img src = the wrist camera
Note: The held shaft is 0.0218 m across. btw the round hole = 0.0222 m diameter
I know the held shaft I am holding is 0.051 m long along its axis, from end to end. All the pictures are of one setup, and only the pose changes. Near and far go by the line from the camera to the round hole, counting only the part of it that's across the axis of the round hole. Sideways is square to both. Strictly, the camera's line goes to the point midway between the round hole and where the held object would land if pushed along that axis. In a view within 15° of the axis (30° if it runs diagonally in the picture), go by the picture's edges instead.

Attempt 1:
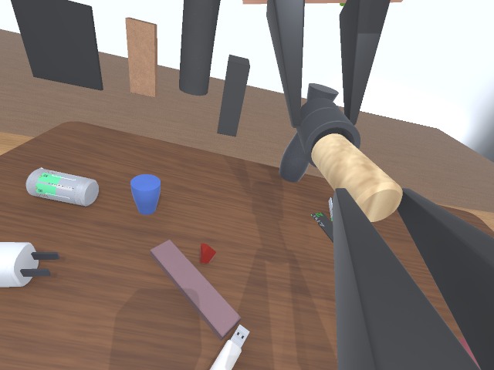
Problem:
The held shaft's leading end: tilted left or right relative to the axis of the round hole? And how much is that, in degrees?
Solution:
left, 8 degrees
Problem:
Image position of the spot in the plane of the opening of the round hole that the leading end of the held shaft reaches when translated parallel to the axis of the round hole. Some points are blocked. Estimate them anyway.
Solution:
(327, 148)

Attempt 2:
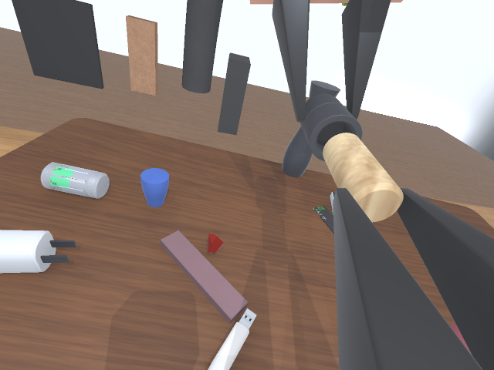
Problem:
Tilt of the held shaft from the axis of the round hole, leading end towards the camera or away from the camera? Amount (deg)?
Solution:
0 degrees
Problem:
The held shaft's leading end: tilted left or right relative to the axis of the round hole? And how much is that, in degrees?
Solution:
0 degrees
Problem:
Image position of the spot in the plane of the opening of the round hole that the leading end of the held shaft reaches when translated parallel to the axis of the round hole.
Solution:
(335, 139)

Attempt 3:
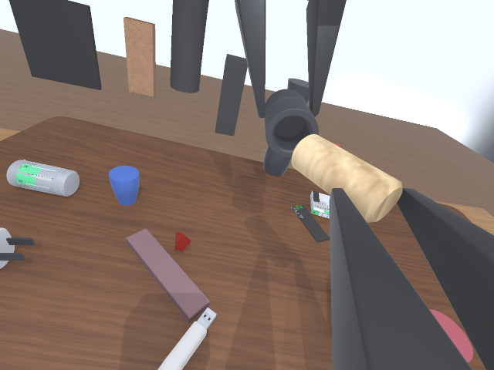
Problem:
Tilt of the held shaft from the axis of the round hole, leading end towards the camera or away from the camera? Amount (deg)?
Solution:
towards, 17 degrees
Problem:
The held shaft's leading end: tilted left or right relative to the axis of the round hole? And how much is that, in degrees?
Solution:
left, 29 degrees
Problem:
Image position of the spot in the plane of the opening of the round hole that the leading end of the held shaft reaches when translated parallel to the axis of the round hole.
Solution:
(299, 137)

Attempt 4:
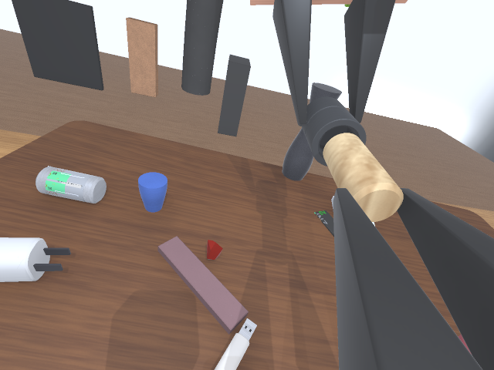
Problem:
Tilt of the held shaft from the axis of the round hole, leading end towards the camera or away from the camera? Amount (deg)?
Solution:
0 degrees
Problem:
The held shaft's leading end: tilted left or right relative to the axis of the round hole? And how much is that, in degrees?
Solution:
0 degrees
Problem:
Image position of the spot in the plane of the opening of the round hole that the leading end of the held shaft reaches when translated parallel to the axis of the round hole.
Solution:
(338, 144)

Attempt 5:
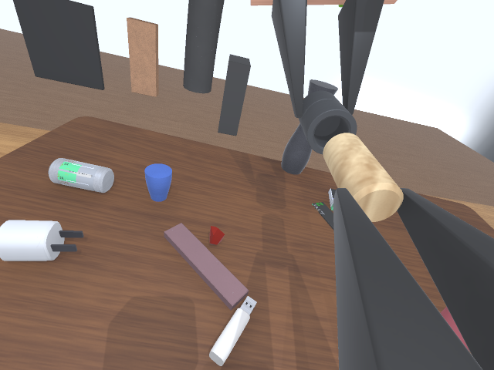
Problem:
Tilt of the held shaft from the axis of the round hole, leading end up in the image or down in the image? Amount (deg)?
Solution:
0 degrees
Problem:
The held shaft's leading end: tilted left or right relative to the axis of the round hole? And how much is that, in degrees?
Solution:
0 degrees
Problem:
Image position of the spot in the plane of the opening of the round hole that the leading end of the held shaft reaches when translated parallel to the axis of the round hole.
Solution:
(331, 133)

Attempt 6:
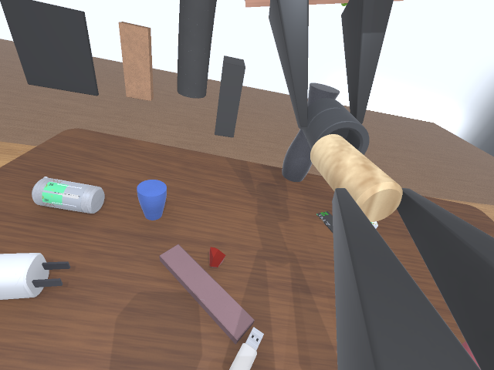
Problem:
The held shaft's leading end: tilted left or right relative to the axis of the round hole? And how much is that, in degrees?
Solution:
left, 8 degrees
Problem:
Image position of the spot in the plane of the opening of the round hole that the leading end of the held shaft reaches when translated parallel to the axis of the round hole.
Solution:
(325, 148)

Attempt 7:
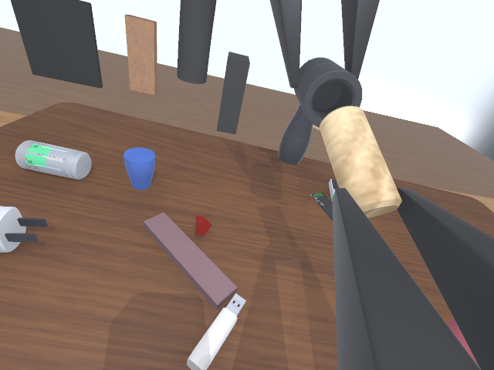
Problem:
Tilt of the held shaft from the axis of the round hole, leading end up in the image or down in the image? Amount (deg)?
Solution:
up, 30 degrees
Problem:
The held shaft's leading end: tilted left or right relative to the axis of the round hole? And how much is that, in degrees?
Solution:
left, 9 degrees
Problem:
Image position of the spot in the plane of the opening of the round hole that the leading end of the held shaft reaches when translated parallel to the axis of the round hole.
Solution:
(331, 108)

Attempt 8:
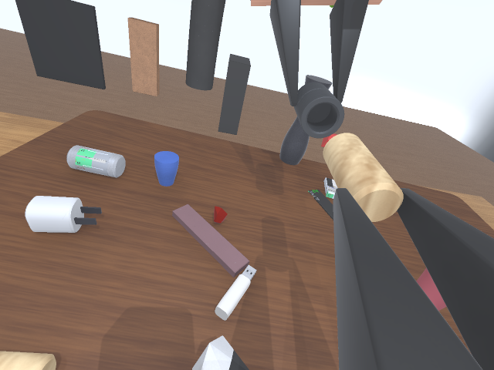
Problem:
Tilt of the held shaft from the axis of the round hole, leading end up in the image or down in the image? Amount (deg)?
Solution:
0 degrees
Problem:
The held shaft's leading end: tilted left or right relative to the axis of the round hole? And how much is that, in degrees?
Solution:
0 degrees
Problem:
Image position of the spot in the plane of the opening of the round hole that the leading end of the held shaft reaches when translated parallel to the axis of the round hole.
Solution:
(322, 118)
